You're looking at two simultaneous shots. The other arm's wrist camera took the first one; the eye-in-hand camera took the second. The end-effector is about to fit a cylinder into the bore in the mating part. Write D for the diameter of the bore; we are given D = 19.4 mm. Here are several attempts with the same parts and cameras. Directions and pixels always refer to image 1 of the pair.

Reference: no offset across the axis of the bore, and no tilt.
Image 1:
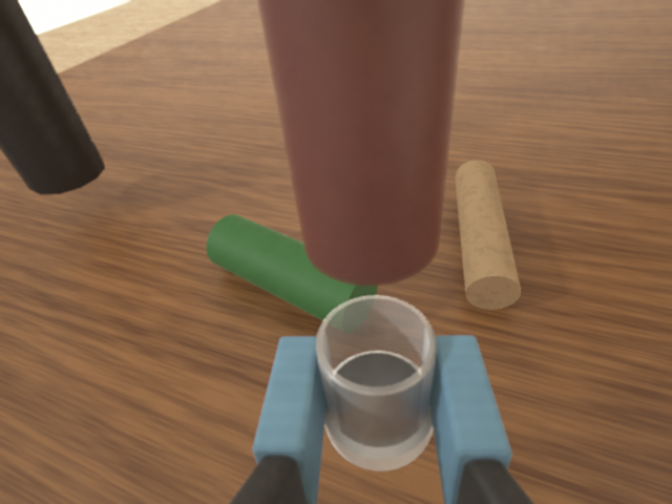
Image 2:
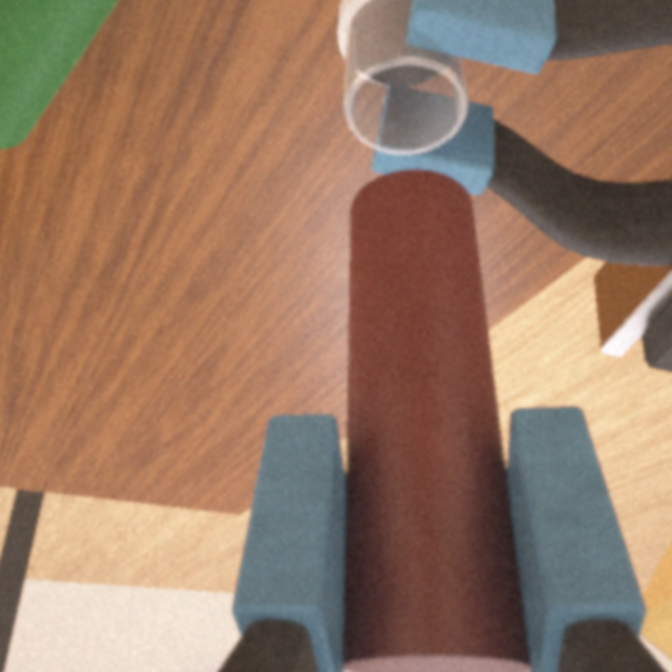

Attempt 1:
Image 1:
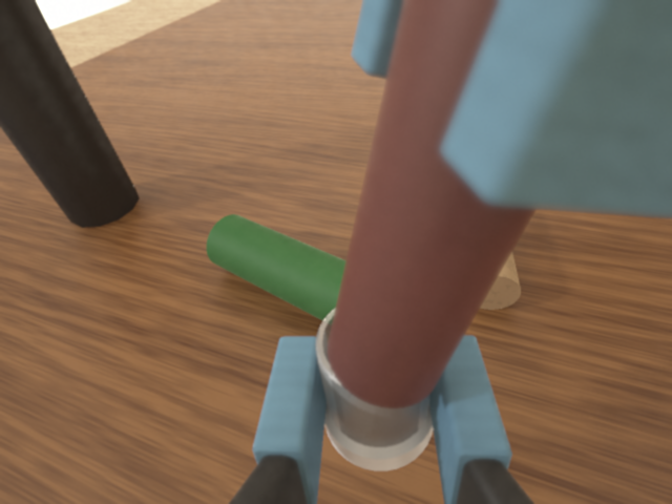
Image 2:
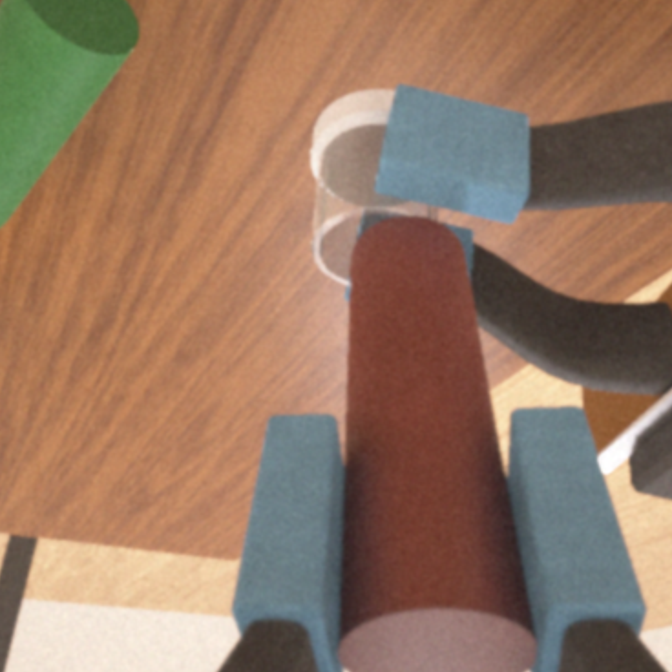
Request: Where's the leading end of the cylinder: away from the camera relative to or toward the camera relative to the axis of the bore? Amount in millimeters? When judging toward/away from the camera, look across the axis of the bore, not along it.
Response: 5.1 mm toward

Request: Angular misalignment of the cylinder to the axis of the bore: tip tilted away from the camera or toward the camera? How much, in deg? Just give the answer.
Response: 2° toward

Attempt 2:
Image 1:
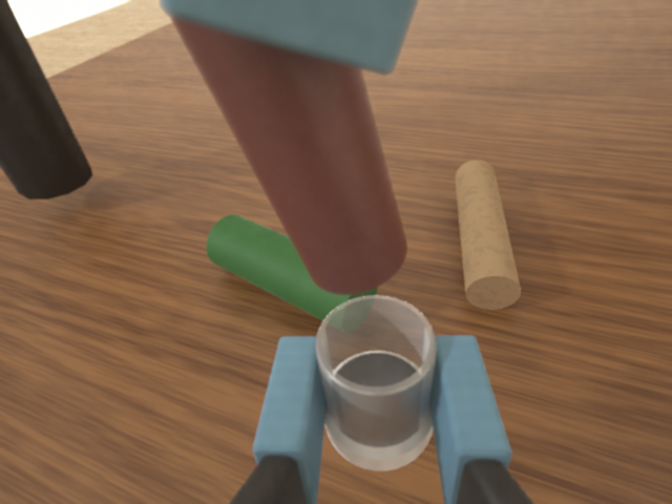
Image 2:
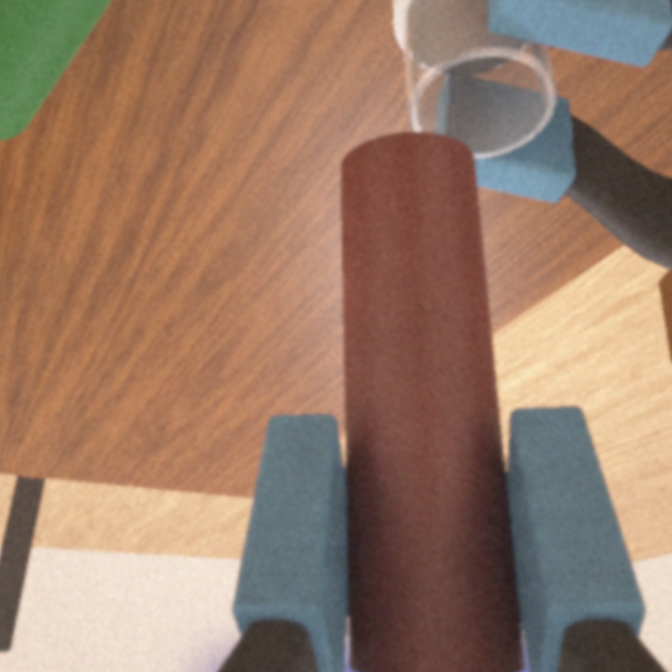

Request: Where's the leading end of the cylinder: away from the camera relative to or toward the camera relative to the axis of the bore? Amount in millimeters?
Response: 11.3 mm away

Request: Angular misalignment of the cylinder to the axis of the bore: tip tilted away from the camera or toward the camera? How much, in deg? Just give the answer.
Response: 3° away

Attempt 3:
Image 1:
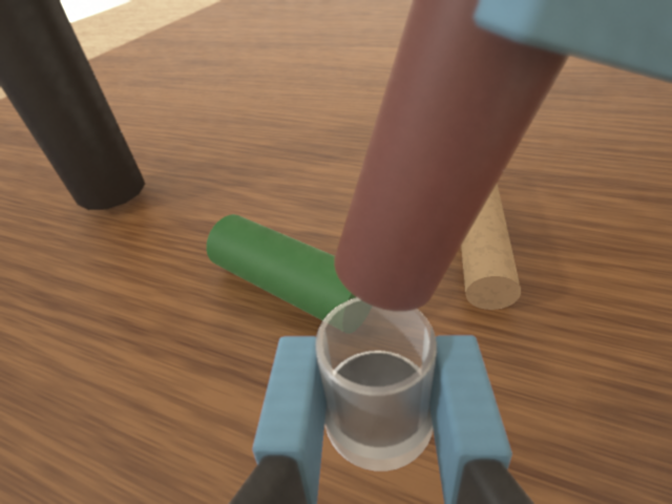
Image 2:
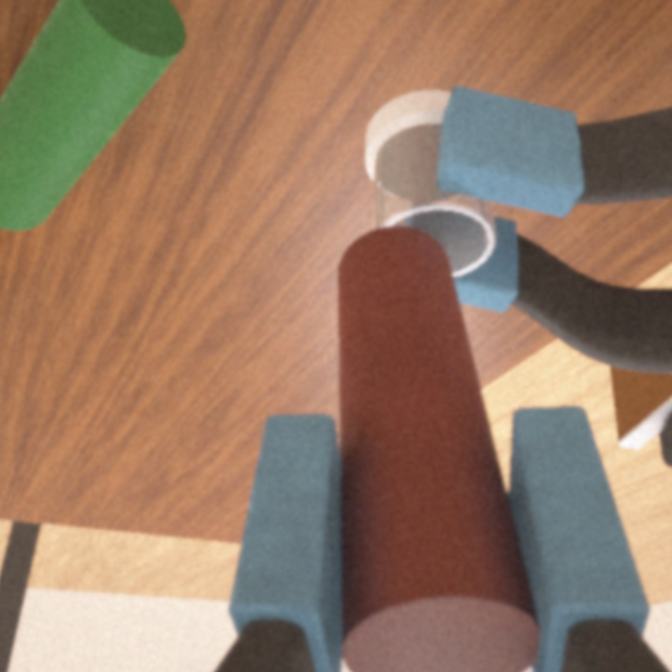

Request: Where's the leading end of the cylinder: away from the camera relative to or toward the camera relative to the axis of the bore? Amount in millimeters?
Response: 8.3 mm away

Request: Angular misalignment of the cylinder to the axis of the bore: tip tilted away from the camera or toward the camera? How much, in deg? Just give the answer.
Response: 1° toward

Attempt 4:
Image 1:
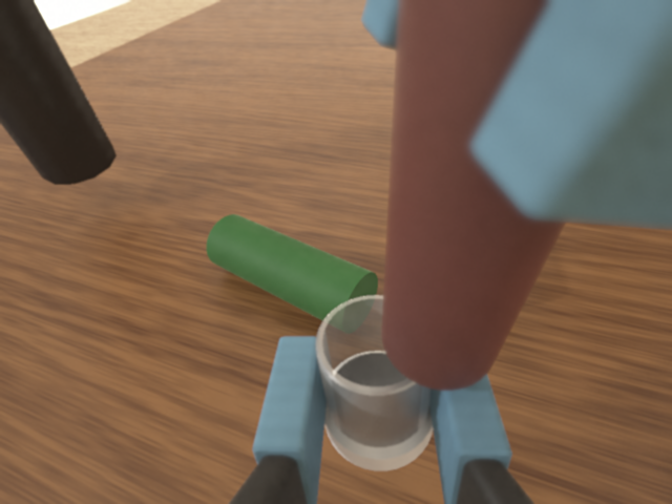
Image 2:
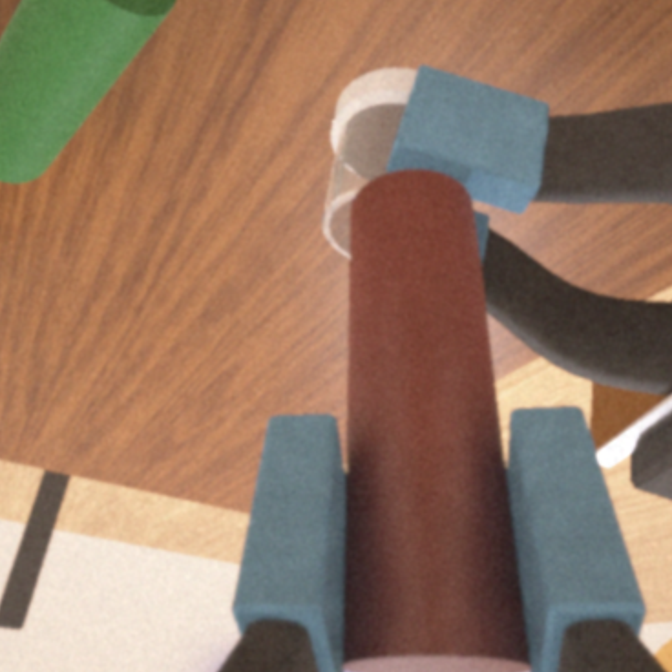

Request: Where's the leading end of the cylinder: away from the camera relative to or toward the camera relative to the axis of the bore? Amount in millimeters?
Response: 1.1 mm toward

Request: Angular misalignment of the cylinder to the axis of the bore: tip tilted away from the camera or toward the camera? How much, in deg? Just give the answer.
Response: 6° away
